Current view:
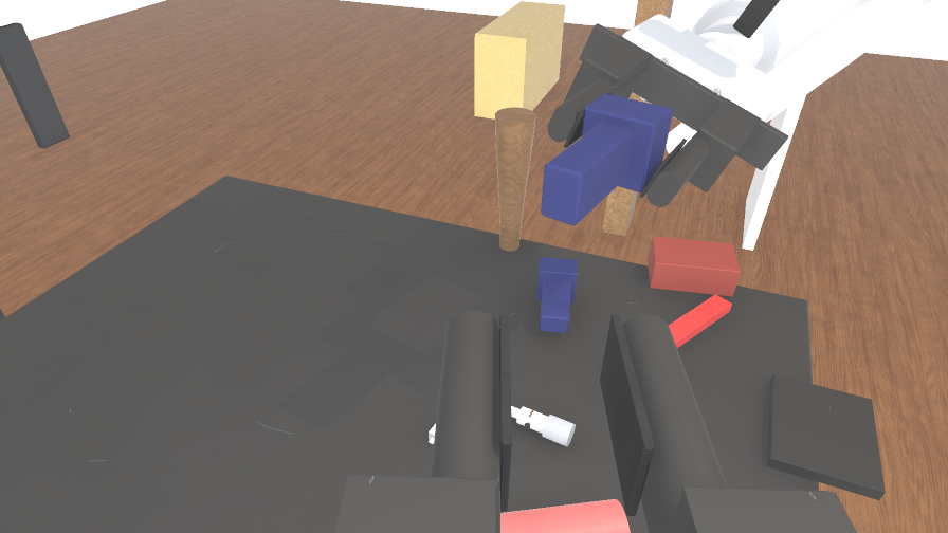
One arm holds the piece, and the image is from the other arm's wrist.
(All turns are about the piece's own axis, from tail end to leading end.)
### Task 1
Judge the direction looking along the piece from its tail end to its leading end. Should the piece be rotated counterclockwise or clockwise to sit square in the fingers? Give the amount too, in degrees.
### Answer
counterclockwise, 19.5 deg
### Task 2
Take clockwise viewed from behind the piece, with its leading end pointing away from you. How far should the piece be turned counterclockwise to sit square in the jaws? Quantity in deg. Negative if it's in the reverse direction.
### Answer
19.5
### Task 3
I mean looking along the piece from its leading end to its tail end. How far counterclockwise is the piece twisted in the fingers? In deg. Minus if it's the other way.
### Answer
19.5
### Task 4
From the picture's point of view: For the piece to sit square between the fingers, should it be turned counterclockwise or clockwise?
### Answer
clockwise
